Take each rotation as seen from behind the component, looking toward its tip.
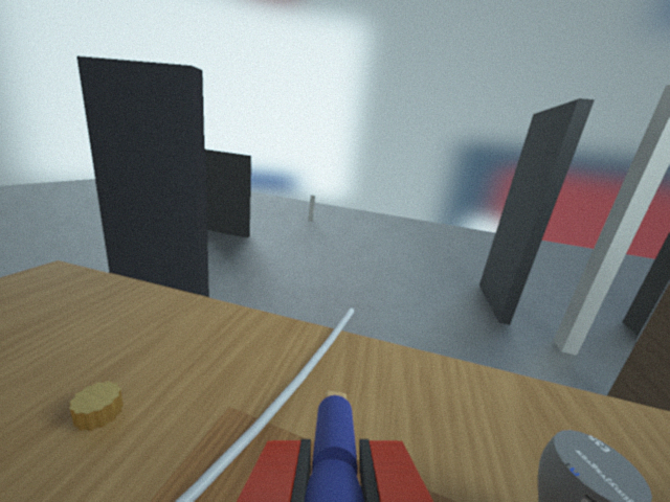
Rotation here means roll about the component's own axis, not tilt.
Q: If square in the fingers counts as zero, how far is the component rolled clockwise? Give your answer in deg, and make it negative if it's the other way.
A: 9

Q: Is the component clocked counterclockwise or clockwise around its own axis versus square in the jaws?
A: Clockwise
